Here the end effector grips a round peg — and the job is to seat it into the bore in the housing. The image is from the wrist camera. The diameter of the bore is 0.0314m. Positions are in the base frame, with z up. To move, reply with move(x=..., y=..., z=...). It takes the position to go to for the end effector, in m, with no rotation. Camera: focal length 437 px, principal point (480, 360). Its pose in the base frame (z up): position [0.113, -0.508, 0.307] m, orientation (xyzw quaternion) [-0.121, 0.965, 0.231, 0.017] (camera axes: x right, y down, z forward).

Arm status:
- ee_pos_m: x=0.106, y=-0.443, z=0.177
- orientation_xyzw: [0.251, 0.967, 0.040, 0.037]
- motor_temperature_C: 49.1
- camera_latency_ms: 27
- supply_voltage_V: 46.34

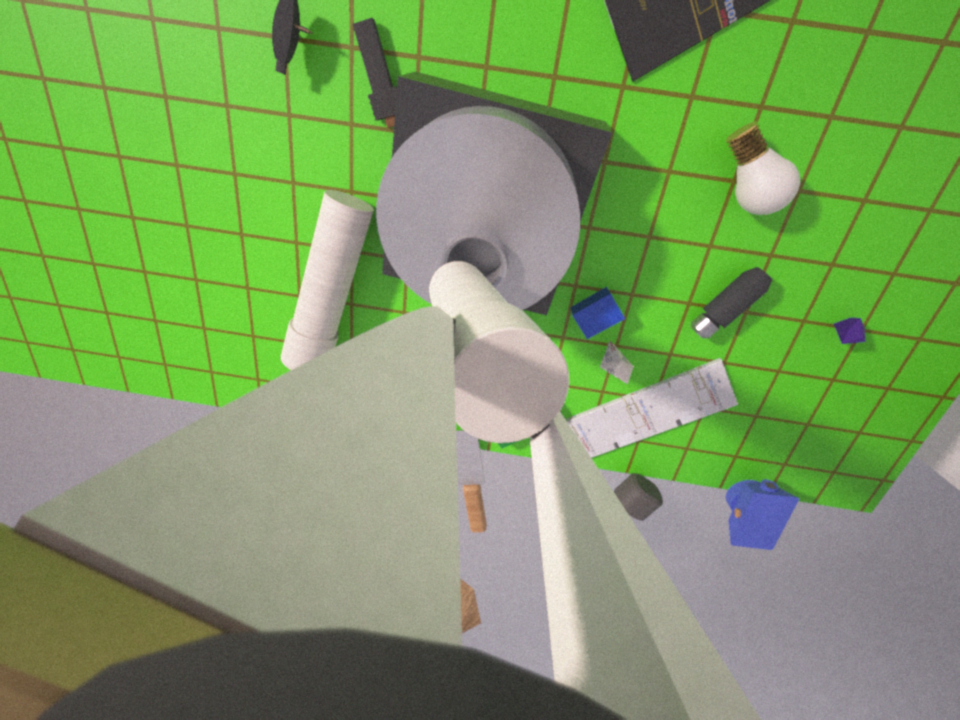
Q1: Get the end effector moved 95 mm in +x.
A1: move(x=0.201, y=-0.443, z=0.177)
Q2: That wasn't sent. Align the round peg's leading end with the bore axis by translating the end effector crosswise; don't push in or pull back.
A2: move(x=0.101, y=-0.450, z=0.178)
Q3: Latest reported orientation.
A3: [0.251, 0.967, 0.040, 0.037]
